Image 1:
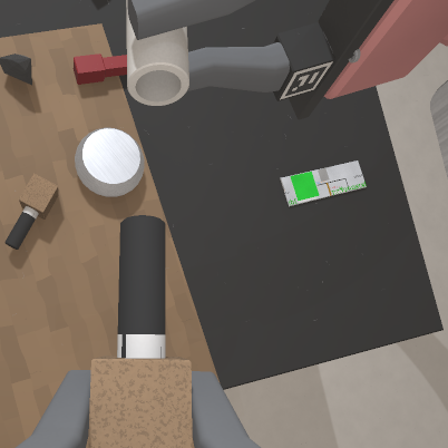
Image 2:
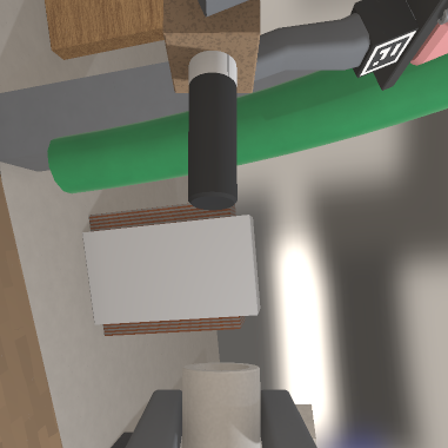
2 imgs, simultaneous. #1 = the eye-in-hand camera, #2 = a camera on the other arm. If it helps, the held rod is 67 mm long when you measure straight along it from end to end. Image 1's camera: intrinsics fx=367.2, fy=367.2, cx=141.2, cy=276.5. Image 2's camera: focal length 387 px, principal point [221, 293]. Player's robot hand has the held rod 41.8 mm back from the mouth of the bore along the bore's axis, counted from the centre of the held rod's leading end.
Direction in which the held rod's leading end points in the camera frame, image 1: [0.01, -0.98, 0.18]

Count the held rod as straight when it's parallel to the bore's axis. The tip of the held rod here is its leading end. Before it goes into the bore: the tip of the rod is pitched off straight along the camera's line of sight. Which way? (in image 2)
Toward the lens

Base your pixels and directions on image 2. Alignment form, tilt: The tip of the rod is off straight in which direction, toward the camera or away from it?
The tip is off straight by 2° toward the camera.
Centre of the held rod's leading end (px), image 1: [142, 222]
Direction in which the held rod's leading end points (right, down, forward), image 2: [0.00, 1.00, -0.10]
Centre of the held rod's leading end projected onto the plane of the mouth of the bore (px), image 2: [212, 364]
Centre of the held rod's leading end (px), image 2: [212, 203]
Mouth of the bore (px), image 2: [221, 366]
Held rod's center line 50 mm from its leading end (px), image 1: [140, 403]
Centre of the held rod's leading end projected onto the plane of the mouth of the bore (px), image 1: [140, 92]

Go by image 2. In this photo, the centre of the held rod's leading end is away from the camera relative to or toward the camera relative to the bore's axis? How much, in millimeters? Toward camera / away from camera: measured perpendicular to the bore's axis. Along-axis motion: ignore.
Away, 5.5 mm
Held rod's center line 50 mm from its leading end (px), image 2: [212, 26]
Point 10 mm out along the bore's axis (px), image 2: [221, 325]
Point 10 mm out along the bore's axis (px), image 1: [159, 116]
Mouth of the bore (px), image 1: [158, 86]

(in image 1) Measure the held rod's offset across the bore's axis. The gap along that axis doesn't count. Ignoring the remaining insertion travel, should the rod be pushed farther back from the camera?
No.

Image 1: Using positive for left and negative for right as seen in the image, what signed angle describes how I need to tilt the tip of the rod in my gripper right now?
2°

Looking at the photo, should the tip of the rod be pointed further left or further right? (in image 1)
It should be pointed further left.
